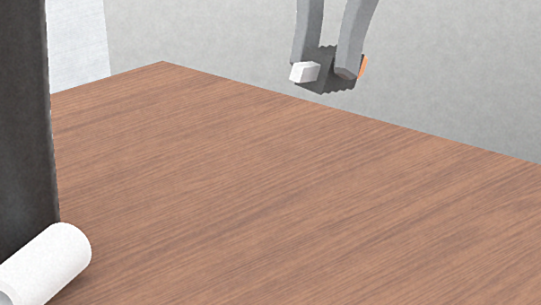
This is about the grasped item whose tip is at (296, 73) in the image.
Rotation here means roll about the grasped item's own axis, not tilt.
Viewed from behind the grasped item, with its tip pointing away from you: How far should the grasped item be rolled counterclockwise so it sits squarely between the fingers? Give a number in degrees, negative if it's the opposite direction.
-15
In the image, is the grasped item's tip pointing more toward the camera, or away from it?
toward
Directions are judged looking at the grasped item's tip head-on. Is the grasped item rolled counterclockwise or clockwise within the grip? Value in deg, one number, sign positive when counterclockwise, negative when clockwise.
-15
